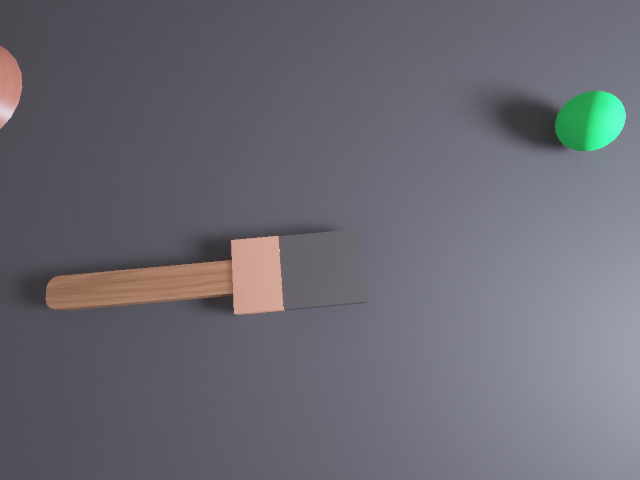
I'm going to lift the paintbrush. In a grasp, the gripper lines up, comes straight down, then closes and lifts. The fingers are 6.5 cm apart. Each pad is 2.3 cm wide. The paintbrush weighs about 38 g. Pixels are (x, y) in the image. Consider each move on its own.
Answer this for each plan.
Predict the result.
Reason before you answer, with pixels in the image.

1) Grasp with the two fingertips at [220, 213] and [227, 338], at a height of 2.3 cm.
Way in: clear.
Between the pads: nothing. They close 1.0 cm short of it.
Answer: The fingers miss it, and close on air.

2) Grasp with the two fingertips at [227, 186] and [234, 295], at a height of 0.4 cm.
Way in: a finger hits the paintbrush at [247, 312].
Answer: A finger hits the paintbrush on the way in.

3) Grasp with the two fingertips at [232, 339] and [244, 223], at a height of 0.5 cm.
Way in: clear.
The fingers overlap it by 0.8 cm from their tips.
Width at the pads: 4.0 cm
Once gripped, the pads press on it head-on.
Weight: about 38 g
Center of mass: [234, 277], 0.3 cm horizontally from the middle of where it's gripped
The pads can hold that.
Answer: It's held firmly, and lifts cleanly.

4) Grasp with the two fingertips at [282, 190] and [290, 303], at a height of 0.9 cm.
Way in: a finger hits the paintbrush at [283, 309].
Answer: A finger hits the paintbrush on the way in.
